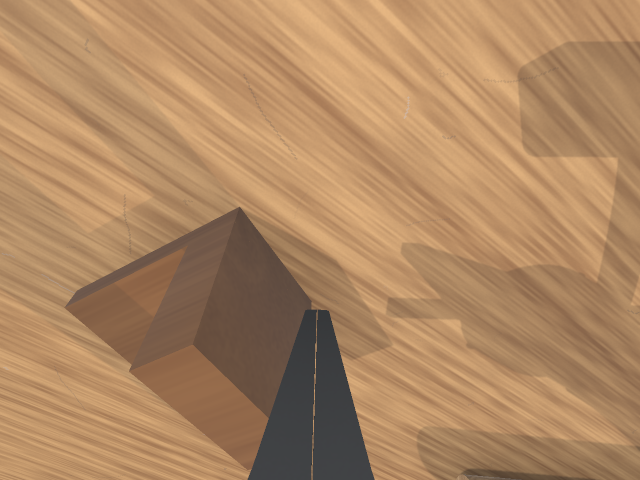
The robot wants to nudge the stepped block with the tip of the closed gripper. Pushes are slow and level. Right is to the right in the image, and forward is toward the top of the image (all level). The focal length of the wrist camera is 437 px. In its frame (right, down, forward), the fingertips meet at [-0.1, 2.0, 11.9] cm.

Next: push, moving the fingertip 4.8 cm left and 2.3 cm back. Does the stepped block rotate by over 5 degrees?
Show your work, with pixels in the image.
The push goes from [317, 314] to [159, 369].
In the image, it goes mostly left.
The center of mass is at [216, 322]. Projected to the push's height, it's at [190, 409].
The push's line passes above the center of mass.
Pushing left, above the center of mass, turns it counterclockwise.
Answer: Yes.

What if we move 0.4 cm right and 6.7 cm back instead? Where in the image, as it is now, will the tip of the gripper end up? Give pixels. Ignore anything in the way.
[328, 451]

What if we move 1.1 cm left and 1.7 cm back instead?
[281, 357]

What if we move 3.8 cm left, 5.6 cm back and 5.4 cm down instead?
[234, 321]

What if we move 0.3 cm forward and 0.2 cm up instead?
[316, 312]

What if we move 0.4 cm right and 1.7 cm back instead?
[332, 356]

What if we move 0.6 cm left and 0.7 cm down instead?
[296, 296]

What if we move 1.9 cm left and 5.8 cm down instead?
[269, 207]

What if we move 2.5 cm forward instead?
[316, 237]
